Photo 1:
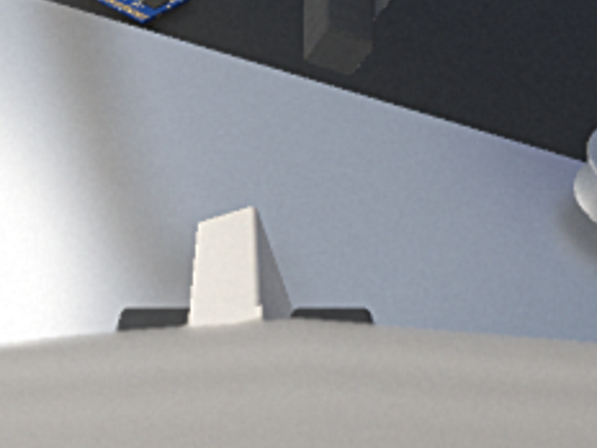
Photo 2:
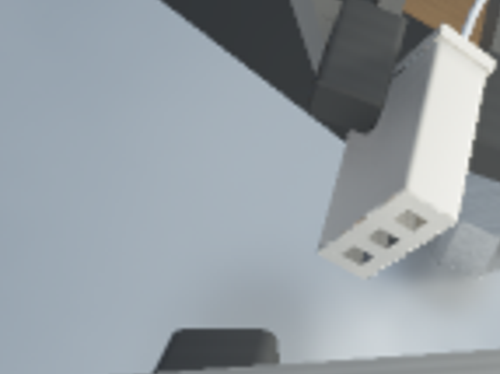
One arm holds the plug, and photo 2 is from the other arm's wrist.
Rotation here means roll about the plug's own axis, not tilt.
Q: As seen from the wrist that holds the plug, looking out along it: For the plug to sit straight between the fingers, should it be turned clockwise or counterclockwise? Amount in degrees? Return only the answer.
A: 19° clockwise
